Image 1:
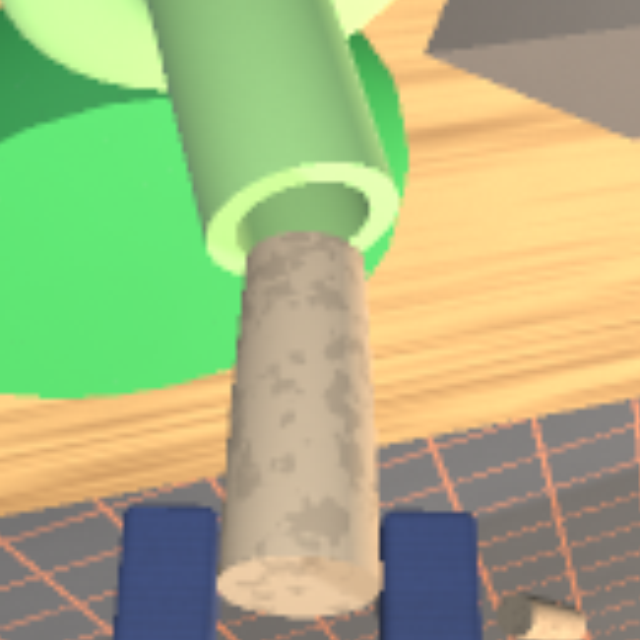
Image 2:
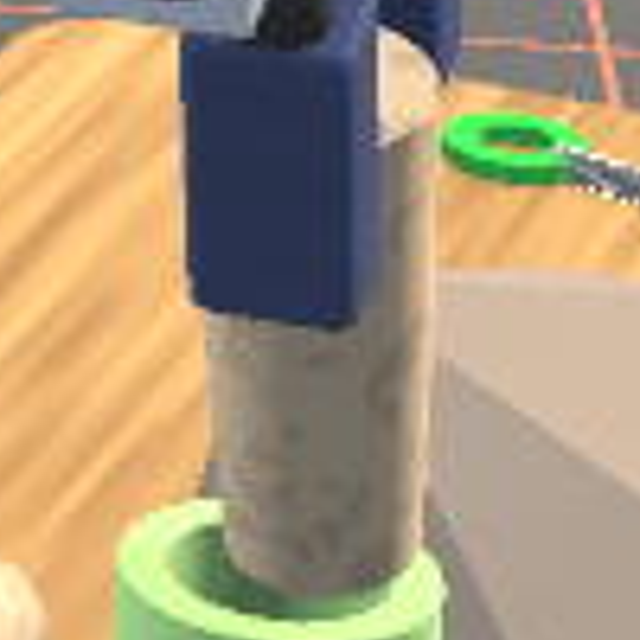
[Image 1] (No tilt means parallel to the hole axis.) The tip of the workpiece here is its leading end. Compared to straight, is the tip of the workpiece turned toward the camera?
No

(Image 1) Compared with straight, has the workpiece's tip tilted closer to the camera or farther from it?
Farther from the camera.

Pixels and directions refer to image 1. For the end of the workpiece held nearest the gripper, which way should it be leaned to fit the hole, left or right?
right

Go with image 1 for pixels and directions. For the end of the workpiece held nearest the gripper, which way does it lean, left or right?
left

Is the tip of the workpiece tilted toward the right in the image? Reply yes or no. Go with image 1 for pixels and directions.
yes

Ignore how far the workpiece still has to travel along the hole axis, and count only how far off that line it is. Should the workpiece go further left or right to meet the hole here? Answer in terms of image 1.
right

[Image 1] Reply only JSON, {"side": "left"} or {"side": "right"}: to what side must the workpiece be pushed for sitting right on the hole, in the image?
{"side": "right"}

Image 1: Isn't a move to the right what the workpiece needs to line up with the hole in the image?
Yes

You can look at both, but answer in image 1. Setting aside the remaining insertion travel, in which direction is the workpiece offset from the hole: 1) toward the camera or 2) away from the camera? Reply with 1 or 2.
2

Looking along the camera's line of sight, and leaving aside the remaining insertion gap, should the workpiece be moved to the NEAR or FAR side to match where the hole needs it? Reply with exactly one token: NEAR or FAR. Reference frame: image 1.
NEAR
